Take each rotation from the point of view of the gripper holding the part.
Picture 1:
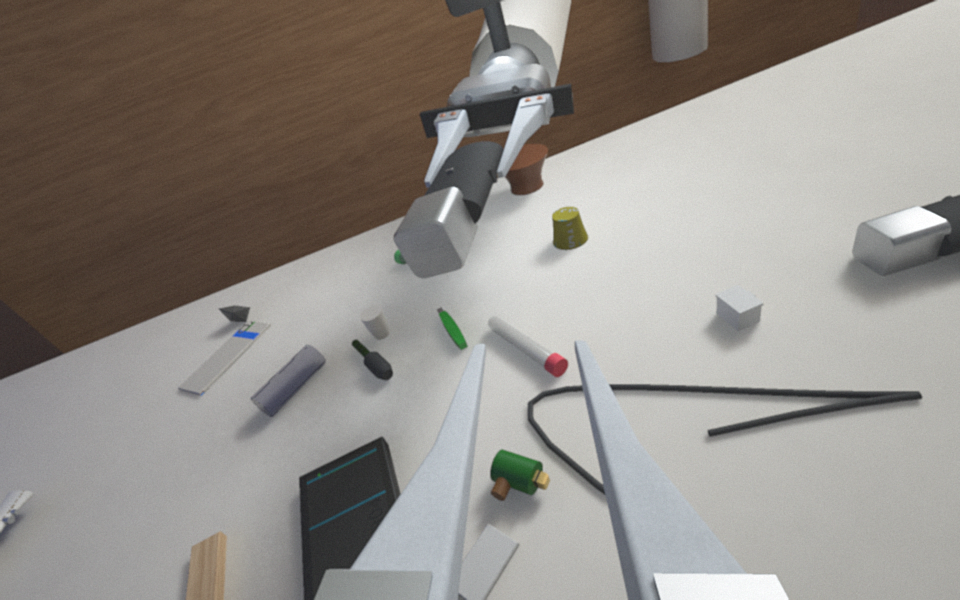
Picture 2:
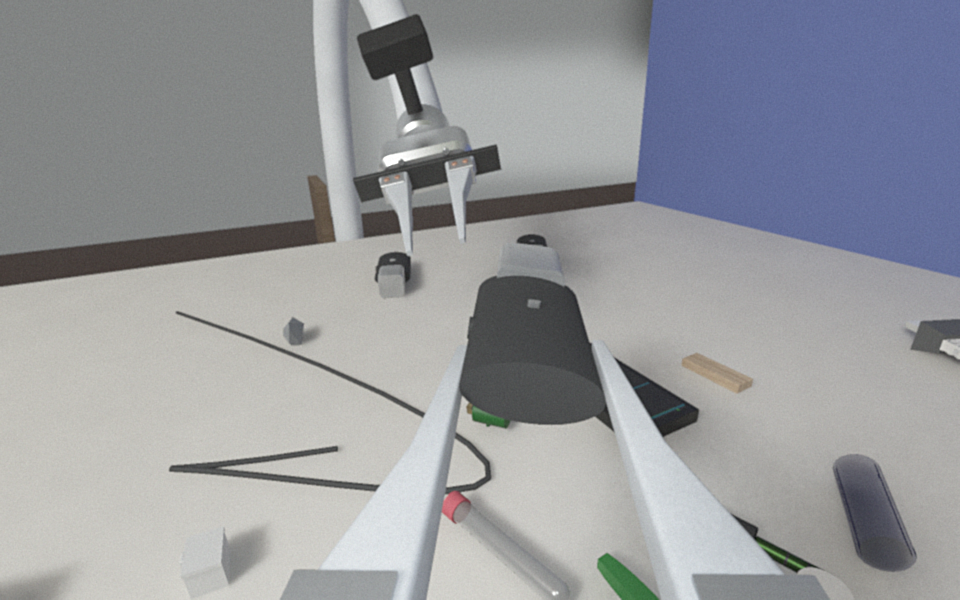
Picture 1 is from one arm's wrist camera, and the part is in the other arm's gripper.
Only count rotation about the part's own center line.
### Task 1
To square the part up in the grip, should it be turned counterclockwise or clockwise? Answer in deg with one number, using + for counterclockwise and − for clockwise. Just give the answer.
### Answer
11
